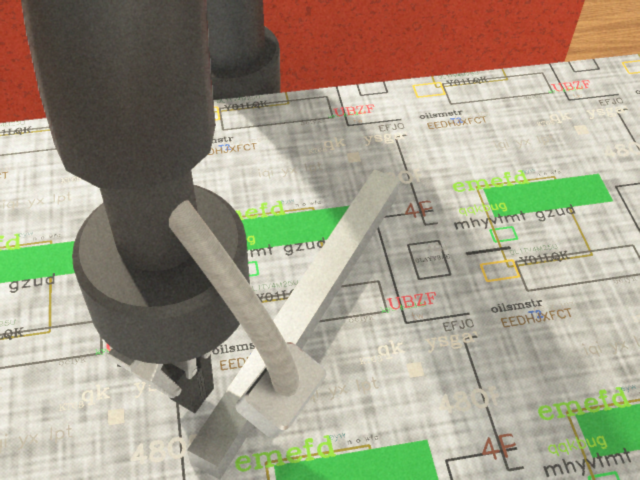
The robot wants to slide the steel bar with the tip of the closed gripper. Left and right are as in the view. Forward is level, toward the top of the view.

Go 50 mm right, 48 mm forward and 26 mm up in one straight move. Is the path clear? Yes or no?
Yes
